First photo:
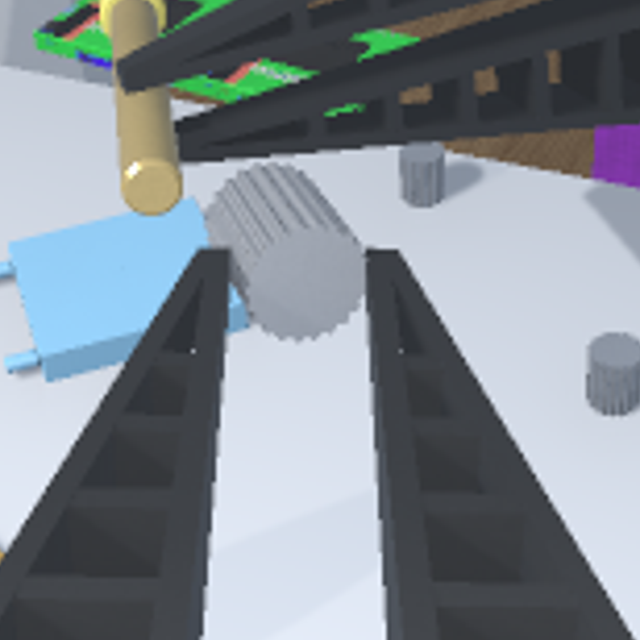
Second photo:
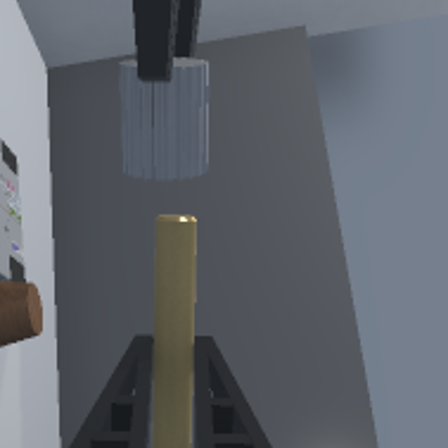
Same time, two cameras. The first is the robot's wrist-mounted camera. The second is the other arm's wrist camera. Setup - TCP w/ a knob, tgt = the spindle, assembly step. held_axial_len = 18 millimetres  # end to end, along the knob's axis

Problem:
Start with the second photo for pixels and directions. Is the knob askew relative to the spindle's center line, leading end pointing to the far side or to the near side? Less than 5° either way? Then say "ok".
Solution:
Far side
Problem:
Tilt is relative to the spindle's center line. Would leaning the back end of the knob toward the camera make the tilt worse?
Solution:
Yes
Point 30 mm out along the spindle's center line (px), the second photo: (179, 50)
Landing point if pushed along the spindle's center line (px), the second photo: (164, 224)
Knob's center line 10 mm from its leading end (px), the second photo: (164, 110)
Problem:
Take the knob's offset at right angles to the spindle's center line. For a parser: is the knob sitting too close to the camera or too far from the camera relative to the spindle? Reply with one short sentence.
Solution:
It is too close to the camera.
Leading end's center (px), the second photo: (165, 169)
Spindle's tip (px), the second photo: (176, 216)
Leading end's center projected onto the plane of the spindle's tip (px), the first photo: (254, 184)
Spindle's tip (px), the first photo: (152, 190)
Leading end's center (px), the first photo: (263, 217)
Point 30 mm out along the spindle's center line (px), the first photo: (165, 308)
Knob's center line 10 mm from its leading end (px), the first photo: (287, 253)
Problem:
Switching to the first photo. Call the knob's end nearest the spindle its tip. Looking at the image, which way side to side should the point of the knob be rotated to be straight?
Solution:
Right
